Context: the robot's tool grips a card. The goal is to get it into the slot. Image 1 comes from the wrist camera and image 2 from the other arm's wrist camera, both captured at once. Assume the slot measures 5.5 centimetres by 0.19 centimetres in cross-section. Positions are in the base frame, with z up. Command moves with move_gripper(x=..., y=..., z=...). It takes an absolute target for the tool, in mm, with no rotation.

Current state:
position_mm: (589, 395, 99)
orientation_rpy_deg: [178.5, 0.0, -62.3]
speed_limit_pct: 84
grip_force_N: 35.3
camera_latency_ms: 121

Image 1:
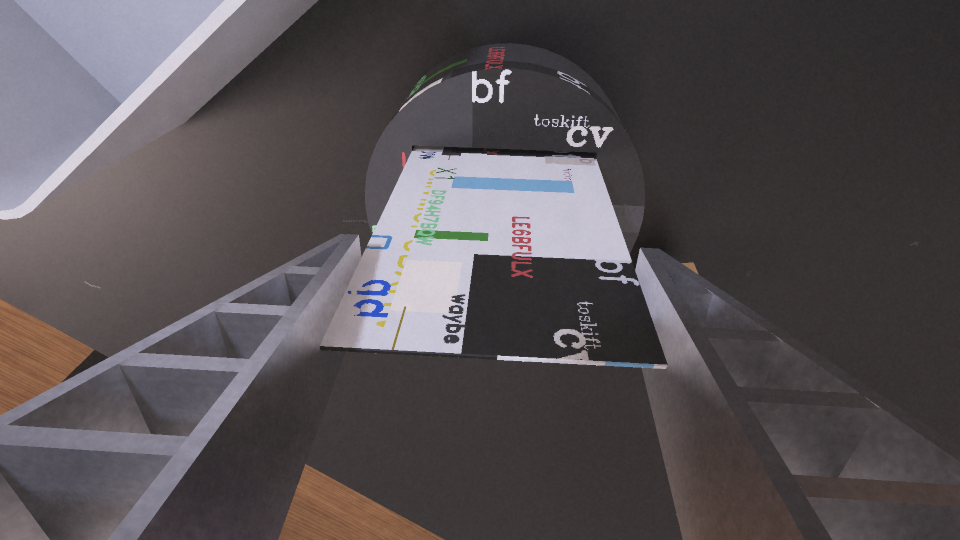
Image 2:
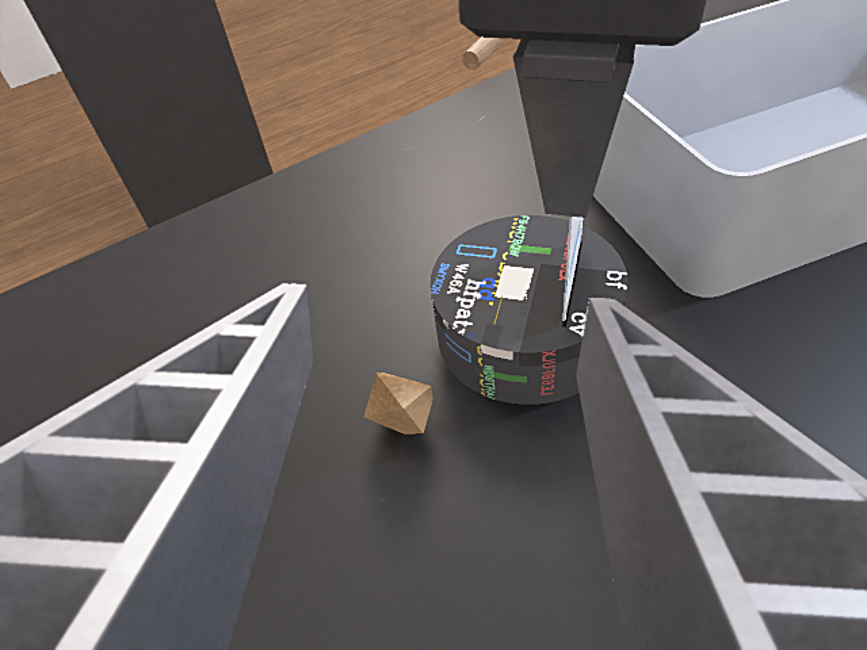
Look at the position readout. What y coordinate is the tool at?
395
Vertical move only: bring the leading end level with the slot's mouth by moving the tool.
move_gripper(x=589, y=395, z=96)
